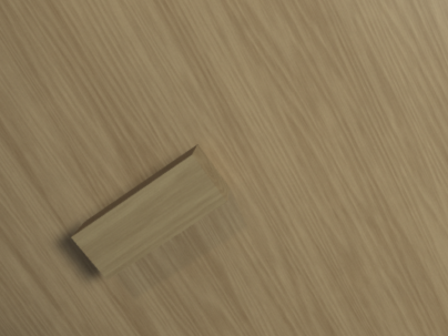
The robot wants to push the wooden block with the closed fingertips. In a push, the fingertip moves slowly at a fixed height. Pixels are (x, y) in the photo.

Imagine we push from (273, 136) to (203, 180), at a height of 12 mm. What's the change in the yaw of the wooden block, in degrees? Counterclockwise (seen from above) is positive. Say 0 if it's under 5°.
0
